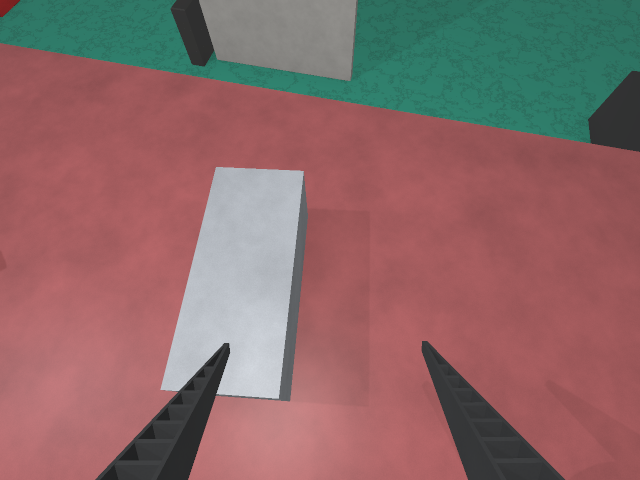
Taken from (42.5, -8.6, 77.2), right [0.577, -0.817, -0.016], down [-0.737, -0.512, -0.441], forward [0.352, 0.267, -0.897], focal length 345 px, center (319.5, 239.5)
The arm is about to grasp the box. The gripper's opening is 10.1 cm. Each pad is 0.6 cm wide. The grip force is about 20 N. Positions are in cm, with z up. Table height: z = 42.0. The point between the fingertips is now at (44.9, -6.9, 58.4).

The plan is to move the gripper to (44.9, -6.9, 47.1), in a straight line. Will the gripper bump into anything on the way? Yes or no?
Yes

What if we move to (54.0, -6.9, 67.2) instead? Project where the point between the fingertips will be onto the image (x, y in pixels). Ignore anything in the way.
(457, 113)

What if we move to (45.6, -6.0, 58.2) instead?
(318, 326)

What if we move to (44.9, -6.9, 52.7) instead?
(325, 360)

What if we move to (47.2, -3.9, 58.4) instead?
(305, 281)
